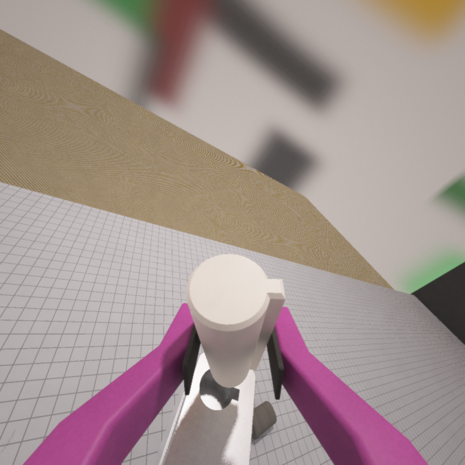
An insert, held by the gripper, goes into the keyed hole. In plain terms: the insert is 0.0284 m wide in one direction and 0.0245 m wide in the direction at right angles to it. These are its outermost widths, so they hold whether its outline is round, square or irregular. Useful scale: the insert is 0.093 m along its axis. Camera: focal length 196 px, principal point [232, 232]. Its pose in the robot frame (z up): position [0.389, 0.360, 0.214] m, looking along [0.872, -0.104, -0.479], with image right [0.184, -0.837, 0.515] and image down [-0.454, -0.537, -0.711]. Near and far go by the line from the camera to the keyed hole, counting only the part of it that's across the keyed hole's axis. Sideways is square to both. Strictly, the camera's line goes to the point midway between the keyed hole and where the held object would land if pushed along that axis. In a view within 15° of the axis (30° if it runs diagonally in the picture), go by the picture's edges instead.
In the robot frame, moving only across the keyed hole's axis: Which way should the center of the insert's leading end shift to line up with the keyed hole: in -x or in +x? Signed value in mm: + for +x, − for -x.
0.0

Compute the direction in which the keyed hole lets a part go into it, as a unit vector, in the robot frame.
[0.00, -0.27, -0.96]

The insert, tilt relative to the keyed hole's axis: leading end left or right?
right

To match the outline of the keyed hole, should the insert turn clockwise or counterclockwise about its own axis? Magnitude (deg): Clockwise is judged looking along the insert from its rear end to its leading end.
clockwise, 11°

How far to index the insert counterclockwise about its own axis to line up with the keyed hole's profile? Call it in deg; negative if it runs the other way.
-11

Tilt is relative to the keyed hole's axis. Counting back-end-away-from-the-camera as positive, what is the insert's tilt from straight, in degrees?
-20 degrees

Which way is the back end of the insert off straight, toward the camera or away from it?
Toward the camera, by 20°.

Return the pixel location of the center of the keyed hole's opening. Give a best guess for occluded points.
[216, 387]

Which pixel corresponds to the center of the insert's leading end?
[229, 363]

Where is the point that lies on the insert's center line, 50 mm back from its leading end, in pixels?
[229, 335]

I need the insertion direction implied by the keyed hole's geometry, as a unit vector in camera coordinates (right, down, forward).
[-0.27, 0.83, 0.49]

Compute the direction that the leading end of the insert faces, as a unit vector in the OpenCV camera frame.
[-0.01, 0.71, 0.70]

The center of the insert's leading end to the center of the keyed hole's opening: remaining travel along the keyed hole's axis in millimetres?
33.7 mm

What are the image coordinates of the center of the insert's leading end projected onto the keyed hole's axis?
[229, 363]

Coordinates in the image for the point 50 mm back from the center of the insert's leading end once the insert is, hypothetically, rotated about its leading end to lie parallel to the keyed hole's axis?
[256, 312]

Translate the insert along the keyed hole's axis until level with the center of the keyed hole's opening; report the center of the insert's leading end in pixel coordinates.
[217, 387]
